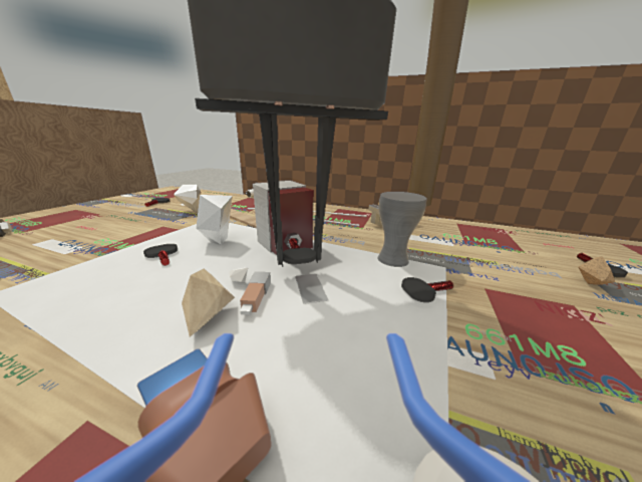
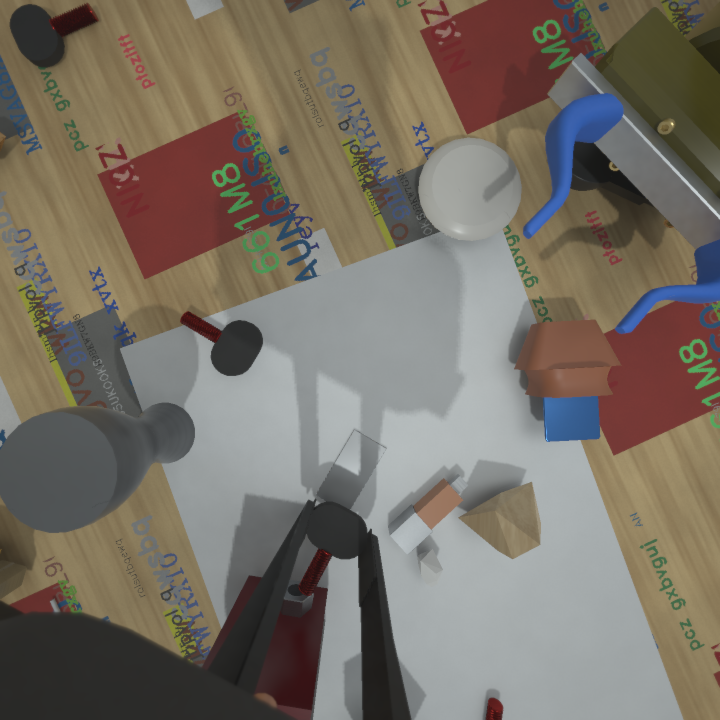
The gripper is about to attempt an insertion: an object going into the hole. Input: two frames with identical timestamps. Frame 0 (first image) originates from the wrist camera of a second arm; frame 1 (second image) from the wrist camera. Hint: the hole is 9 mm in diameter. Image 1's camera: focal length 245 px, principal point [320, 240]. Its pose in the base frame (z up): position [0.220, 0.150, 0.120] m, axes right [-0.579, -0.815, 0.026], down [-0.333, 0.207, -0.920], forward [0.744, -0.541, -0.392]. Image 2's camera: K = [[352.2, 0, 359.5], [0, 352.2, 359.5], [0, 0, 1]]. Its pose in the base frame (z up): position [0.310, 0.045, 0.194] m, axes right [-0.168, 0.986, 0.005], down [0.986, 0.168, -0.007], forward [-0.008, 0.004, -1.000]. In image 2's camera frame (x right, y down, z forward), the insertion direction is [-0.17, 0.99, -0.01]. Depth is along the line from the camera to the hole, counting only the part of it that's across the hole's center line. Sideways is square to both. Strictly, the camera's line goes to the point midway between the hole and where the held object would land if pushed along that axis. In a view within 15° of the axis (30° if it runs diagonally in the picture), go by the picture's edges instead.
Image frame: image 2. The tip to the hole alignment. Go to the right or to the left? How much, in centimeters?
0.41 cm left

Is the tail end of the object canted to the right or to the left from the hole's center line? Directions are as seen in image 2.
Right

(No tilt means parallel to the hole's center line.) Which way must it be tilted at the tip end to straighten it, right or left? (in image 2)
right

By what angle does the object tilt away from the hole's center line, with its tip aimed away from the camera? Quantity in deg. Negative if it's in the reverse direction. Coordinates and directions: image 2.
0

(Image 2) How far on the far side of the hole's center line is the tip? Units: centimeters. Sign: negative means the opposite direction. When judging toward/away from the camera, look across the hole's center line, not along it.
-0.30

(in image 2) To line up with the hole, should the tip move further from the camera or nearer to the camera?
Further
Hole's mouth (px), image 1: [294, 242]
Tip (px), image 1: [292, 241]
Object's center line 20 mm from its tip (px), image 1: [296, 249]
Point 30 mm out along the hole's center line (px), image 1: [310, 252]
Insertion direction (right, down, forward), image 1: [-0.58, -0.33, 0.74]
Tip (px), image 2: [305, 590]
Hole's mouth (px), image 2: [296, 590]
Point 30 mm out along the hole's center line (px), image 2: [306, 530]
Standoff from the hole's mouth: 0.25 cm
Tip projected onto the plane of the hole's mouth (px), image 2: [304, 595]
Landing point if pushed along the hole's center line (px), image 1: [291, 240]

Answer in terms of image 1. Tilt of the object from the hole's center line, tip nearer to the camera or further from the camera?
Further

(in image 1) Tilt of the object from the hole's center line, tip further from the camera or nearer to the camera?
Further
